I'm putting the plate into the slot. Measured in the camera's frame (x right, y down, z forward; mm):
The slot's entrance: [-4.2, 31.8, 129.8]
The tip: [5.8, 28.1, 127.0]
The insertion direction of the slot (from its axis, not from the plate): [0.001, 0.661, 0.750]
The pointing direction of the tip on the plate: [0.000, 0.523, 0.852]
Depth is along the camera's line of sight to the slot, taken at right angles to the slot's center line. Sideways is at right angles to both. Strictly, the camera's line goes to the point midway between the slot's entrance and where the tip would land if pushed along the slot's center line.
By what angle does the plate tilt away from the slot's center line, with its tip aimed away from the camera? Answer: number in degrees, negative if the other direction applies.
10
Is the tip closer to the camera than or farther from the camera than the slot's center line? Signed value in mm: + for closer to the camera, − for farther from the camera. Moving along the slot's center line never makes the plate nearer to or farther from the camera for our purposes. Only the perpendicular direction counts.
-1.1
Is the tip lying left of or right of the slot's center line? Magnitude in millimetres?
Right, 10.0 mm
